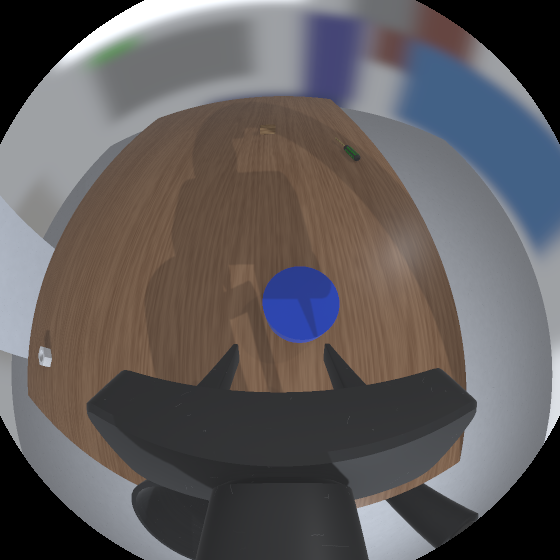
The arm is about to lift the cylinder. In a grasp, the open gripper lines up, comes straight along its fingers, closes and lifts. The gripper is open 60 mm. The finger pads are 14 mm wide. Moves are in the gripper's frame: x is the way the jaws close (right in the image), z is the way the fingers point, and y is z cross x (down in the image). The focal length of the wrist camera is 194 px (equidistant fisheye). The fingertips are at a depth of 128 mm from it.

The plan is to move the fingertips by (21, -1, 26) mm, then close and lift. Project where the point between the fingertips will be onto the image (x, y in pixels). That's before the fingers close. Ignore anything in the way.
(306, 335)

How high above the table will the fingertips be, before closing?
15 mm

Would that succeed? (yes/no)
no

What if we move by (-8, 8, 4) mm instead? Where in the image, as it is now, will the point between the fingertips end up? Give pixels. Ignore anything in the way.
(270, 358)

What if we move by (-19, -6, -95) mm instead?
(218, 482)

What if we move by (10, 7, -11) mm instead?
(295, 369)

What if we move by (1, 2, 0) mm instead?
(282, 355)
